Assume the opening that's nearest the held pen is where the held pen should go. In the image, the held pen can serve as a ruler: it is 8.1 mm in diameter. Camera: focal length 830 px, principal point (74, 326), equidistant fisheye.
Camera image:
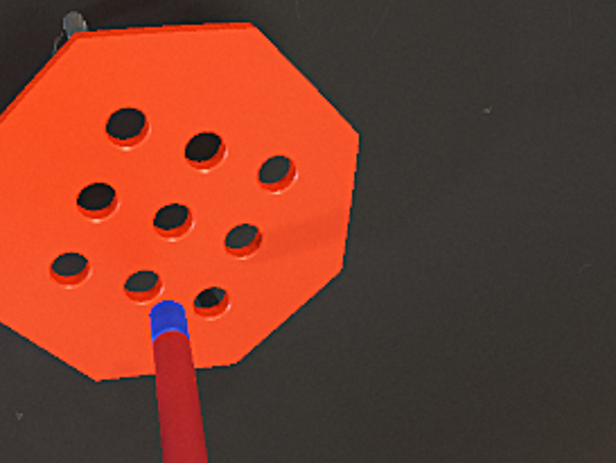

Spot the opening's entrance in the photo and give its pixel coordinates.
(143, 287)
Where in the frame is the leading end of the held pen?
(167, 312)
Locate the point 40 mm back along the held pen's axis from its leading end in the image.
(183, 443)
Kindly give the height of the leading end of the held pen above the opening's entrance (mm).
13.7 mm
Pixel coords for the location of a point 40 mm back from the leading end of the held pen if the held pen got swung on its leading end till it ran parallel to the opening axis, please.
(210, 438)
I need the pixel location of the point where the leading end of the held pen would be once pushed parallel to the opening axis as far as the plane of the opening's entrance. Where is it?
(155, 278)
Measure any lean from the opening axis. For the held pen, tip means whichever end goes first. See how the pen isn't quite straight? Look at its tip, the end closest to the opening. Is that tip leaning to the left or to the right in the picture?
Right
